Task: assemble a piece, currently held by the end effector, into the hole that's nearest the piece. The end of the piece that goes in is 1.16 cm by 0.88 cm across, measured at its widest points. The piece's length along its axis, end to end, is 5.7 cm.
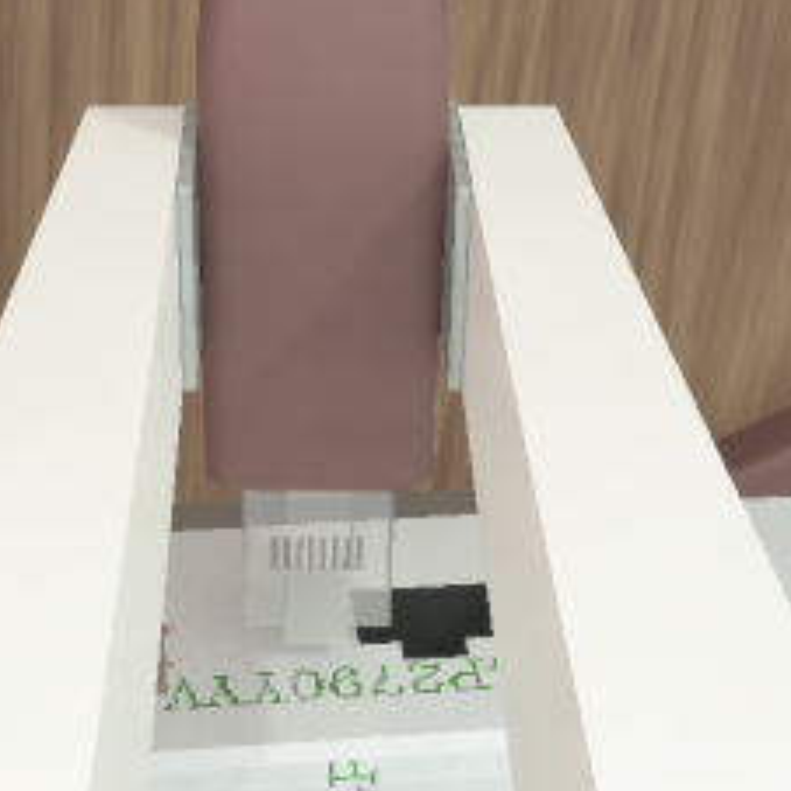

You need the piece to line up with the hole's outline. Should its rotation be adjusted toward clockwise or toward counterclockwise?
It should be adjusted toward counterclockwise.

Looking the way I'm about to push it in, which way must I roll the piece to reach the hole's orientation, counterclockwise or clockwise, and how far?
Counterclockwise, 5.4°.

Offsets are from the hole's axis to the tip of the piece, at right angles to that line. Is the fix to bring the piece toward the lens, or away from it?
Away from the lens, 1.4 mm.

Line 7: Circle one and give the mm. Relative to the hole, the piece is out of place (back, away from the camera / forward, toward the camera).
Forward, toward the camera, 1.4 mm

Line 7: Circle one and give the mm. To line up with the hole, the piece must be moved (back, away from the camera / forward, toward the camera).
Back, away from the camera, 1.4 mm

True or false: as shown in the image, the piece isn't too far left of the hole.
False

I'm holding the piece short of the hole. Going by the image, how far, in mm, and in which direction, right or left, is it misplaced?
8.9 mm, left
